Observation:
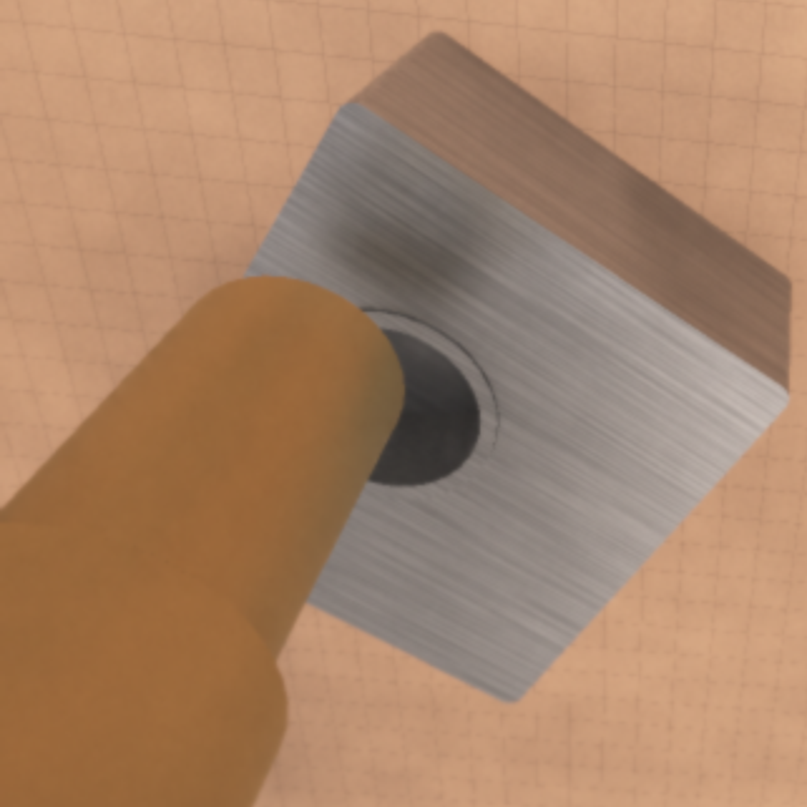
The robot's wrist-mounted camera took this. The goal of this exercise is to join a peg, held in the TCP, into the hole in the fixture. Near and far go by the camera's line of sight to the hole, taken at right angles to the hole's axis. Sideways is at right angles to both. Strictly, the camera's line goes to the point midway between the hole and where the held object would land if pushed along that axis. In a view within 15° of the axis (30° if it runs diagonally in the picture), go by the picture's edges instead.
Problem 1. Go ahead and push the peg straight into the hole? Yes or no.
No. Move the peg 13.9 mm right and 16.2 mm to the far side. Then push it straight in.

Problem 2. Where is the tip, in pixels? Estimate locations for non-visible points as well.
[297, 367]

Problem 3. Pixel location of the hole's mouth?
[385, 410]

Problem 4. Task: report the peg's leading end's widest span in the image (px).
202 px

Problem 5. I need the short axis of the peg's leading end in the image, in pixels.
152 px

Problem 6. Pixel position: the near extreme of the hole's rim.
[431, 346]

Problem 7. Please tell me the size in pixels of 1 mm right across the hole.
6.3

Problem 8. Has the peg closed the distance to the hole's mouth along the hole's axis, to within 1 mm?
no
